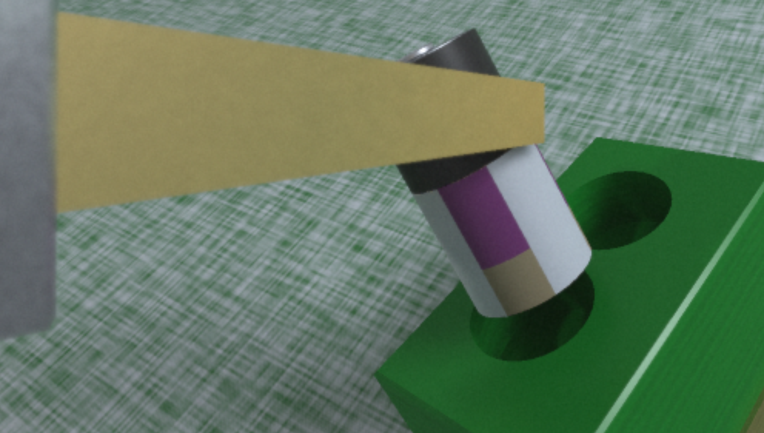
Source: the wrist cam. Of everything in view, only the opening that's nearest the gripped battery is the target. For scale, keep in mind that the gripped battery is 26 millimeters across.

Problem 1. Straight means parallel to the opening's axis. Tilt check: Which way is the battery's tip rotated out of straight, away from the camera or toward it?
The tip is rotated 19° toward the camera.
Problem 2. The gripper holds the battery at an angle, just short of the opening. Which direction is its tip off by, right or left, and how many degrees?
Right, 3 degrees
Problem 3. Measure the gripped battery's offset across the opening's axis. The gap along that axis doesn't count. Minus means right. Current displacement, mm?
-3.0 mm
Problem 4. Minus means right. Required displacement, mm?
3.0 mm
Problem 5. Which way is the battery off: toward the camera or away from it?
Away from the camera, 0.9 mm.
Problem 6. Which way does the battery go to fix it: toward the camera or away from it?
Toward the camera, 0.9 mm.
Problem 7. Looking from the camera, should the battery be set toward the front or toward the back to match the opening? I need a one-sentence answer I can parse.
It should be set toward the front.
